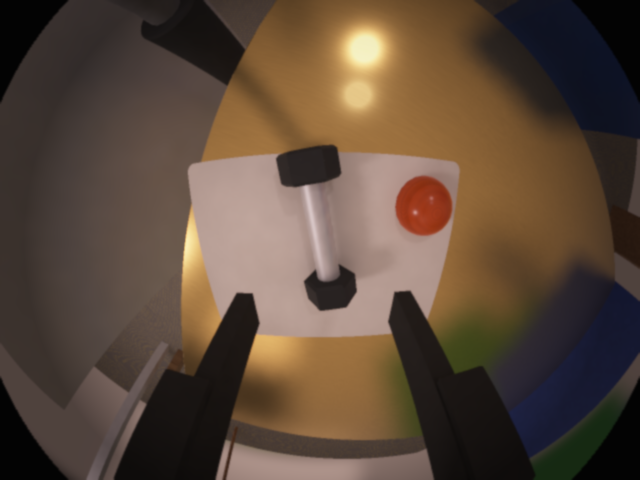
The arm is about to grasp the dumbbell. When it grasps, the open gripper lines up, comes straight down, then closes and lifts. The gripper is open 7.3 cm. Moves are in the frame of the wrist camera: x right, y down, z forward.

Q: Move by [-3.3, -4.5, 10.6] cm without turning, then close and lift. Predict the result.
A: A finger hits the dumbbell on the way in.

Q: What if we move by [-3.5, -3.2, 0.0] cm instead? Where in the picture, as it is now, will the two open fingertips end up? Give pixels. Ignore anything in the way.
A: [198, 249] and [326, 248]

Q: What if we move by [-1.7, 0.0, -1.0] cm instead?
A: [222, 311] and [364, 314]

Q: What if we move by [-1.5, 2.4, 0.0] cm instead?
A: [236, 344] and [362, 347]

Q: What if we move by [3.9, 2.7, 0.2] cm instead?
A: [327, 352] and [442, 340]

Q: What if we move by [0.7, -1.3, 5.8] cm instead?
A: [285, 270] and [377, 269]

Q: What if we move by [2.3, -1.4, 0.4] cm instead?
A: [299, 283] and [426, 278]

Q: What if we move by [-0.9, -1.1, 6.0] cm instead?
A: [266, 272] and [357, 272]

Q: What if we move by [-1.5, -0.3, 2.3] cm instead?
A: [243, 291] and [356, 292]
